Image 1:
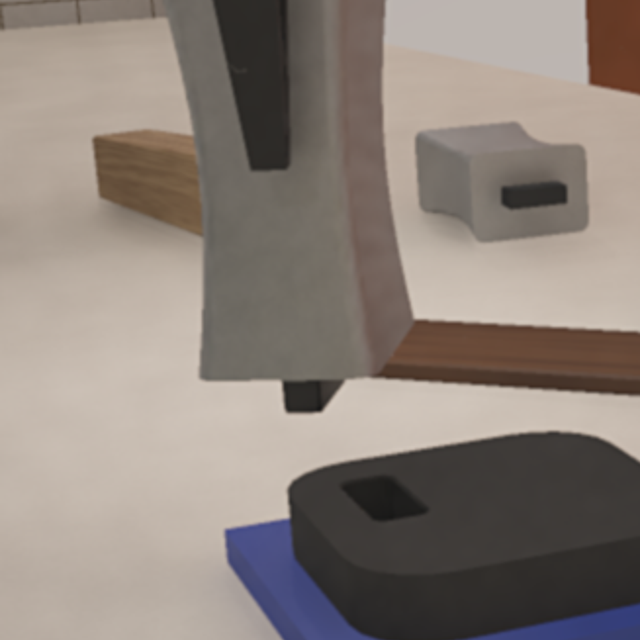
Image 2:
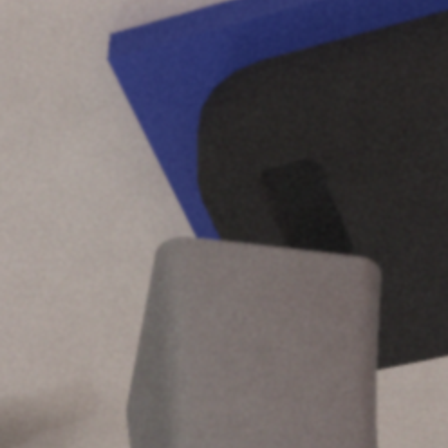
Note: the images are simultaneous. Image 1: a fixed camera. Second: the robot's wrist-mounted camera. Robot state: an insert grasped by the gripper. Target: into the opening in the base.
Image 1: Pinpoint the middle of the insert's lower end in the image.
[316, 397]
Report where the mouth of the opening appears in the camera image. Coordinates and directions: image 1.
[383, 497]
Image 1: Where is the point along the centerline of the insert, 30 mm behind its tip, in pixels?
[295, 160]
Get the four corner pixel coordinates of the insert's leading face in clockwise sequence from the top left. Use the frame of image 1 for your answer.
[310, 381], [345, 381], [321, 413], [284, 413]
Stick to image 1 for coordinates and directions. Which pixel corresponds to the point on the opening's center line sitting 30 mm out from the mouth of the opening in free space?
[365, 267]
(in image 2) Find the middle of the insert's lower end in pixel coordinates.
[244, 299]
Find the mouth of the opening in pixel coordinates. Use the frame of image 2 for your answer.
[307, 218]
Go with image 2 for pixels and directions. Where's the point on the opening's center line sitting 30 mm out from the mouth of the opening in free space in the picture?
[326, 441]
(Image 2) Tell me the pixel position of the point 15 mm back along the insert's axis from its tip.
[247, 418]
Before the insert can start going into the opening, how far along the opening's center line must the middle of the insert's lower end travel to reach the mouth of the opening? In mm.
13.4 mm
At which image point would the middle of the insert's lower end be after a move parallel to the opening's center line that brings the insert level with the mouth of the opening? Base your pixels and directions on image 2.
[242, 209]
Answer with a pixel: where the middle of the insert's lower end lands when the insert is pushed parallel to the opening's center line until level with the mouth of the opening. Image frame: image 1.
[324, 497]
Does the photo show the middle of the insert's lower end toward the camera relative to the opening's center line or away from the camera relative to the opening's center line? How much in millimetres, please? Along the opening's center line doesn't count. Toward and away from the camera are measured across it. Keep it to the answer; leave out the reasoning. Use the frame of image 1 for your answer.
away, 1.8 mm
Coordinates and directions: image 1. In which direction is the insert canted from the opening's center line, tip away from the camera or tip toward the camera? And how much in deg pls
0.0°
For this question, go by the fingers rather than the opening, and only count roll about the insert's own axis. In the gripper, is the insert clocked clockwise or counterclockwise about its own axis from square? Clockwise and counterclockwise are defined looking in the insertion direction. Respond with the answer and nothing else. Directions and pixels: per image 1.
clockwise
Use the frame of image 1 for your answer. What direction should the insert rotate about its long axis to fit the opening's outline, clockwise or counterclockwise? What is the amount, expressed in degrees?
counterclockwise, 28.0°
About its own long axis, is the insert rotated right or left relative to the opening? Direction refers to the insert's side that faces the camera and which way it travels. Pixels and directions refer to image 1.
left
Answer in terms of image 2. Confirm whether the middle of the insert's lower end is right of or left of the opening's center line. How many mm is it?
left, 7.4 mm
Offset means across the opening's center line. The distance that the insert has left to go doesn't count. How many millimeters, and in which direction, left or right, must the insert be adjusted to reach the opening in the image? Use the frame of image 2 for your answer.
7.4 mm, right
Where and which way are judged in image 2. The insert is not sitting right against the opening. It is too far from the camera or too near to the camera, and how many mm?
Too near to the camera, by 1.8 mm.
